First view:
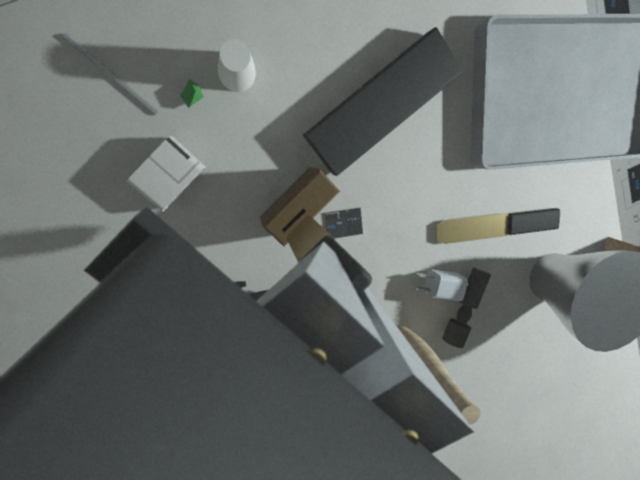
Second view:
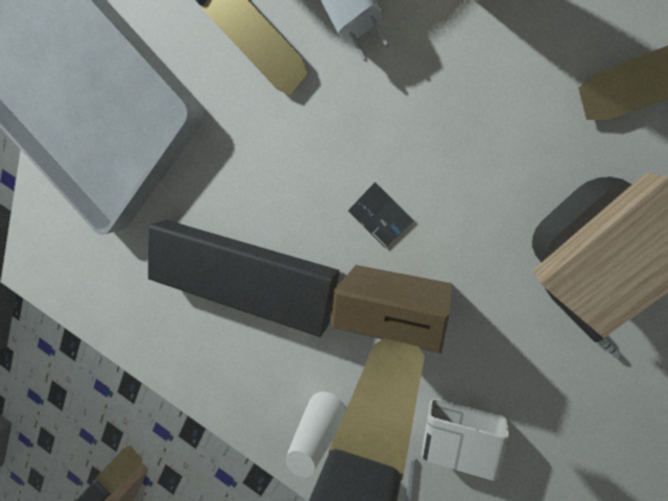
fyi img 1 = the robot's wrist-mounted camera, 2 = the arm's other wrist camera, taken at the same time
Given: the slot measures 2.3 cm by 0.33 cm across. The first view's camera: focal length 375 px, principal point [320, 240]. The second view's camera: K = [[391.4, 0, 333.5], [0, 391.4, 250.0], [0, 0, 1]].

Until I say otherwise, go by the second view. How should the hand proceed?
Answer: It's lined up and straight, so slide it straight in.
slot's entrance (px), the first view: [293, 220]
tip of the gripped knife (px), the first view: [297, 225]
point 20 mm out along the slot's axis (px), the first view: [297, 225]
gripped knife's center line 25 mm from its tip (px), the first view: [303, 233]
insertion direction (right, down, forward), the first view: [-0.19, -0.22, 0.96]
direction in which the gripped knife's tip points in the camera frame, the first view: [-0.20, -0.22, 0.95]
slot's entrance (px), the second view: [406, 323]
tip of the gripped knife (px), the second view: [401, 343]
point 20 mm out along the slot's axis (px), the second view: [401, 342]
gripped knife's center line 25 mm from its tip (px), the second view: [392, 373]
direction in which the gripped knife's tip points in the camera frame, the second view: [0.30, -0.26, 0.92]
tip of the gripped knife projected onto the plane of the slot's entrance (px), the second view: [406, 323]
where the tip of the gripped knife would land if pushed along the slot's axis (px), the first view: [293, 220]
